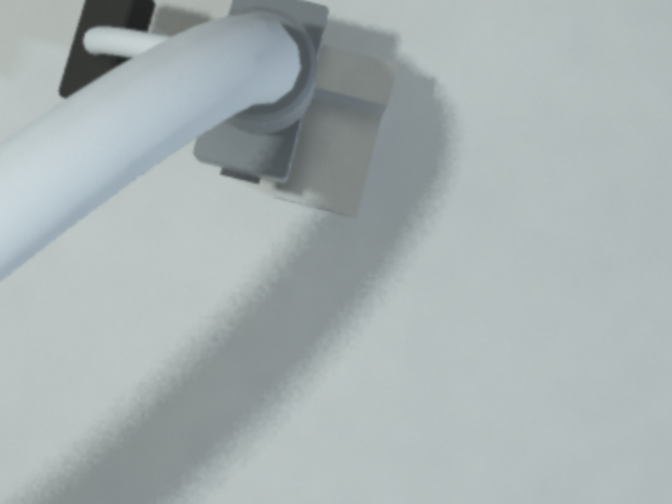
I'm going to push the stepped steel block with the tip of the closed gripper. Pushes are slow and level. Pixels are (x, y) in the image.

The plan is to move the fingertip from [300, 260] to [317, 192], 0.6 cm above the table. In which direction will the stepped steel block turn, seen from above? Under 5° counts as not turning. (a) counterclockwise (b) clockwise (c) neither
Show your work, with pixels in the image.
In the image, it goes mostly up.
The center of mass is at [339, 111].
The push's line passes through the center of mass.
Pushing up, through the center of mass, slides it with almost no turn.
Answer: c
